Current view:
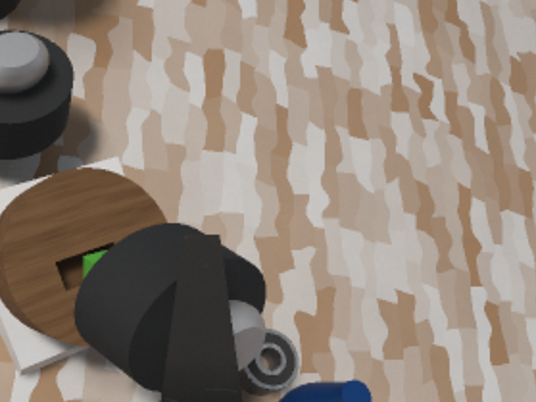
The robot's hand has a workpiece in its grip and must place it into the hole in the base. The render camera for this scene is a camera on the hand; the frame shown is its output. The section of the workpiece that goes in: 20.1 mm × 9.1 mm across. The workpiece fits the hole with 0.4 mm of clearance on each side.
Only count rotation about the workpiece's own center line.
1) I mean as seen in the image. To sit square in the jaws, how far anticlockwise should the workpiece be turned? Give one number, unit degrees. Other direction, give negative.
8.1

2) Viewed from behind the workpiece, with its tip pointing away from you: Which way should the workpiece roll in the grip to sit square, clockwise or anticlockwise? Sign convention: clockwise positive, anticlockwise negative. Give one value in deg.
-8.1

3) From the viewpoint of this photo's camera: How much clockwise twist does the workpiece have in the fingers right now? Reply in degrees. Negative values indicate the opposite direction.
8.1
